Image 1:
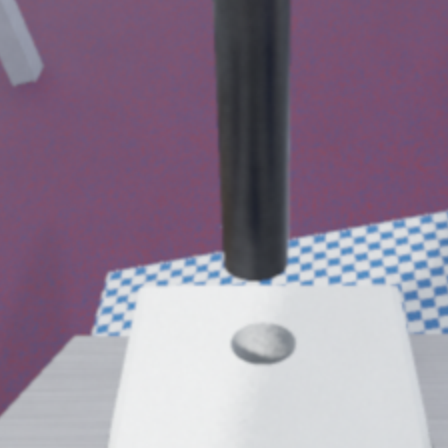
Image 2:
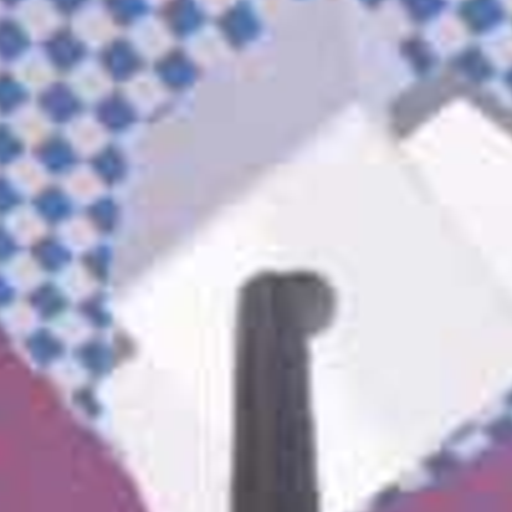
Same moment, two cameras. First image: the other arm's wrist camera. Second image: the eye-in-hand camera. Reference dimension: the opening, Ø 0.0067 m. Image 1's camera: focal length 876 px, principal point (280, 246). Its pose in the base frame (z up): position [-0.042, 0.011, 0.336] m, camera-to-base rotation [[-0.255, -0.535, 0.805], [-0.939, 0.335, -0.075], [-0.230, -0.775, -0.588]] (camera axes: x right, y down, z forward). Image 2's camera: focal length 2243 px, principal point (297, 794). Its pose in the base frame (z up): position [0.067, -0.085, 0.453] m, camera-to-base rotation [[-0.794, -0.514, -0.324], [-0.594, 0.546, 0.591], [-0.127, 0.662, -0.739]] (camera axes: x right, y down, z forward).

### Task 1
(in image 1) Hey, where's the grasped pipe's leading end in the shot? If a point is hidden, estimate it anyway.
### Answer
(255, 262)
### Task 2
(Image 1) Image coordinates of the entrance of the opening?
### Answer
(263, 343)
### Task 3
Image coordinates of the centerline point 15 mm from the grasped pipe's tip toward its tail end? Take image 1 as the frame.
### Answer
(253, 125)
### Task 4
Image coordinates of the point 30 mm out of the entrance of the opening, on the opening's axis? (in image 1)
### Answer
(260, 60)
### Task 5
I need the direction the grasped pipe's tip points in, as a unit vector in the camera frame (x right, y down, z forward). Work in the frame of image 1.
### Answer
[0.00, 0.83, 0.55]
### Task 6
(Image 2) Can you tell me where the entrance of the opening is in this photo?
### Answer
(300, 304)
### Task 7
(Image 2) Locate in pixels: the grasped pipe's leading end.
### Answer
(269, 305)
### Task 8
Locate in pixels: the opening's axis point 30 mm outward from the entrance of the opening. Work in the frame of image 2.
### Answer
(308, 429)
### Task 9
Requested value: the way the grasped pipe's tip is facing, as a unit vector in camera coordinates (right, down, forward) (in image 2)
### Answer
[-0.02, -0.51, 0.86]
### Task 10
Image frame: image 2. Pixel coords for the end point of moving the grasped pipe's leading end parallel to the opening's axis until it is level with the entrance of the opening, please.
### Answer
(269, 278)
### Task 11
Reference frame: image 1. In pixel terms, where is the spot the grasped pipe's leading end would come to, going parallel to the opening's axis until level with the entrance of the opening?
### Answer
(256, 320)
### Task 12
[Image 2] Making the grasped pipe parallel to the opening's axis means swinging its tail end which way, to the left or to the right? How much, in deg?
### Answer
0.0°
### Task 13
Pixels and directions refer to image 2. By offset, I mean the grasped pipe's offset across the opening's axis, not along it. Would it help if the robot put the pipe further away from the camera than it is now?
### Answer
Yes
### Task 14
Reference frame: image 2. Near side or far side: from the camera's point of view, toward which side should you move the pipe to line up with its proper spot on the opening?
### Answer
Far side
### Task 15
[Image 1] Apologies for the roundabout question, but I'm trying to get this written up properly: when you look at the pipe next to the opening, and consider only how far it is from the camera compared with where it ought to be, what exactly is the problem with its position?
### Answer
It's too far from the camera
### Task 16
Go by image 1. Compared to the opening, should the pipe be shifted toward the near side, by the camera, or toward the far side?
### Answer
Toward the near side, 3.6 mm.
